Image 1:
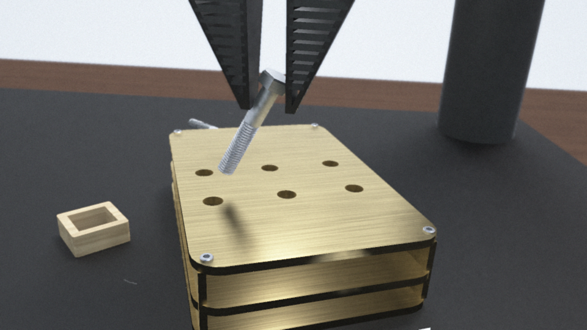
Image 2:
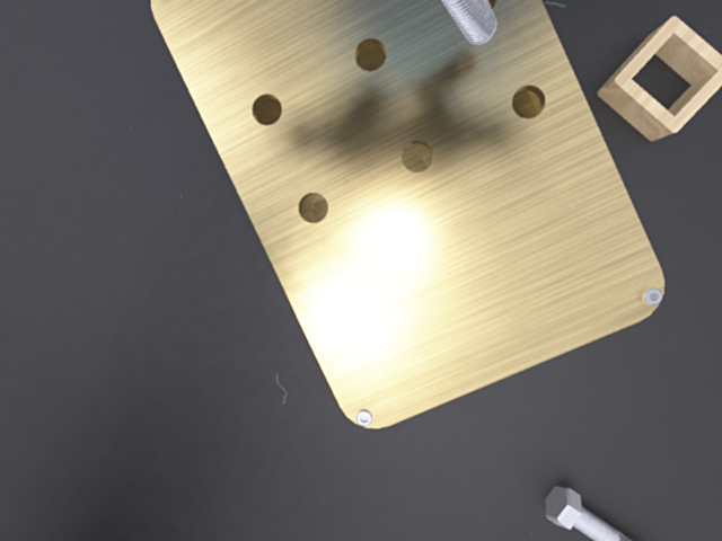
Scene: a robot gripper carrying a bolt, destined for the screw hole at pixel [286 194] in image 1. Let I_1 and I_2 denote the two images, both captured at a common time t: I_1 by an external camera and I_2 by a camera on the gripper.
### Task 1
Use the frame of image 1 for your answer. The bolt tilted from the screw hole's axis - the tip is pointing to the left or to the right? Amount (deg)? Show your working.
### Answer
Tip at (225,170)
50 mm back along its center line: (276,78)
If it were straight, that would be at (224,60)
The difference has a component of 53.3 px to the right
At about 2.4 px/mm, that's 53.3 / 2.4 = 22.2 mm
Its top leans asin(22.2 / 50) = 26° that way, so its tip points to the left
Answer: 26° left
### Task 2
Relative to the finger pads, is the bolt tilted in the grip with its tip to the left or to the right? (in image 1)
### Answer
left
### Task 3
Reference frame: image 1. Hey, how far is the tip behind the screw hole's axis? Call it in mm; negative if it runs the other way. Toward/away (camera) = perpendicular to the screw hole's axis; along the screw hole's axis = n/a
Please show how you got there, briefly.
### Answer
Image 1: tip at (225,170), screw hole at (286,194)
Image 2: tip at (481,29), screw hole at (370,54)
Let g be the gap along the axis, d the offset away from image 1's camera, and s the offset to the right in image 1
s ≈ -28.5 mm
In image 1 it looks 9.8 mm out along the axis: 0.9 g + 0.44 d + 0.03 s = 9.8
In image 2 it looks 1.4 mm out along the axis: 0.42 g - 0.9 d - 0.08 s = 1.4
Solving: g = 9.3 mm, d = 5.3 mm
Answer: 5.3
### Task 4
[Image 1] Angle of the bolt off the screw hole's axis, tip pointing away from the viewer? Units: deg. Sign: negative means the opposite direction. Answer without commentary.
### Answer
7
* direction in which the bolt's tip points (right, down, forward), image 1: [-0.49, 0.77, 0.41]
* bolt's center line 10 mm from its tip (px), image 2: (470,8)
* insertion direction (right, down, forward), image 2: [0.08, -0.07, 0.99]
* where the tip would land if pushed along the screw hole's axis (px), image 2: (473,47)
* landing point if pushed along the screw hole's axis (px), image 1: (225,188)
